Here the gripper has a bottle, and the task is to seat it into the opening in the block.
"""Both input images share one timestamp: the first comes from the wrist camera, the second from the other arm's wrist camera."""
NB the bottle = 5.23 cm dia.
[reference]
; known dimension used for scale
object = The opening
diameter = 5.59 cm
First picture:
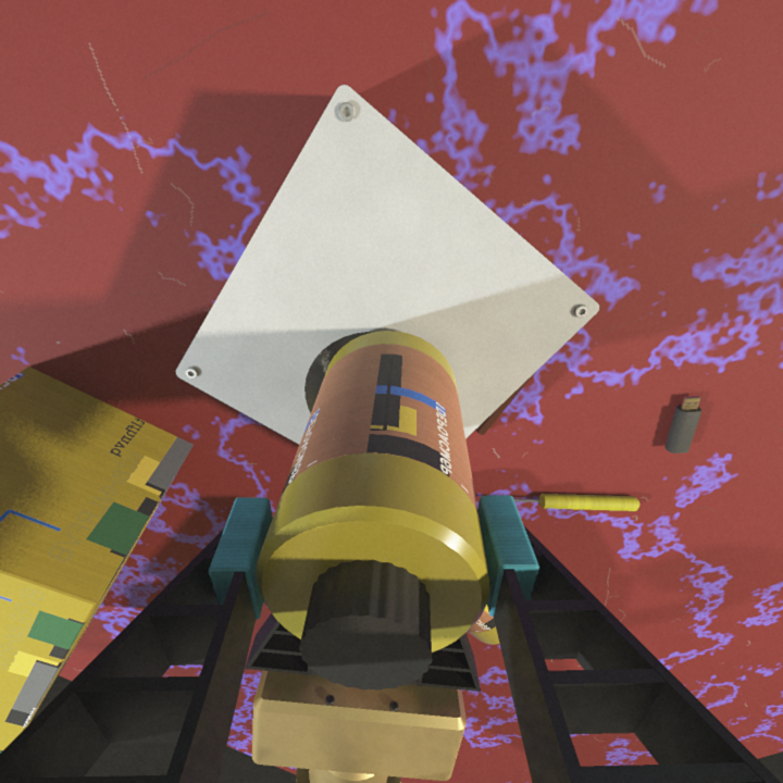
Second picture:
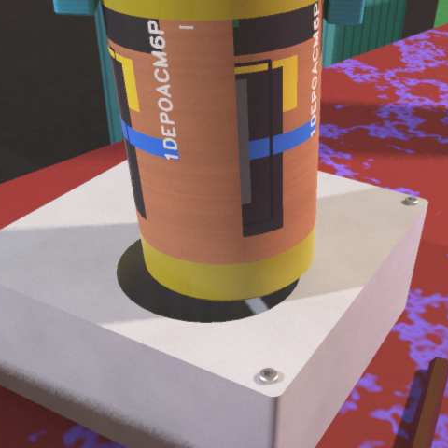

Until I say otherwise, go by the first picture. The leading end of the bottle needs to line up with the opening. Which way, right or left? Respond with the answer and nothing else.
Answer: Left

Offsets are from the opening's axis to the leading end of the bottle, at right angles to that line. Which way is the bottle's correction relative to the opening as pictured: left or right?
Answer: Left

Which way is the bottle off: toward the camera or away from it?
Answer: Toward the camera, 4 mm.

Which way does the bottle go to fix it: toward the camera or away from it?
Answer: Away from the camera, 4 mm.

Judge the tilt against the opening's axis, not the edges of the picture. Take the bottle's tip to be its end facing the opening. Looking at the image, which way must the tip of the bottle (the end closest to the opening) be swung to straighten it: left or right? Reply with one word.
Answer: left

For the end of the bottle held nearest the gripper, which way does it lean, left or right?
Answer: left
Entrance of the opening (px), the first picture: [373, 395]
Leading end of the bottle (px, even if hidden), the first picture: [389, 389]
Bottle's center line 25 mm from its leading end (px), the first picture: [386, 425]
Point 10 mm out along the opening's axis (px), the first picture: [372, 408]
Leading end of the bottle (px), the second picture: [230, 255]
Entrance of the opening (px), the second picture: [209, 266]
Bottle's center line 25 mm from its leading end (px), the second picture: [225, 180]
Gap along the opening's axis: 1 mm
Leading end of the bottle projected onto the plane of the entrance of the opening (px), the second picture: [230, 259]
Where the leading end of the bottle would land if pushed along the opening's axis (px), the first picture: [389, 387]
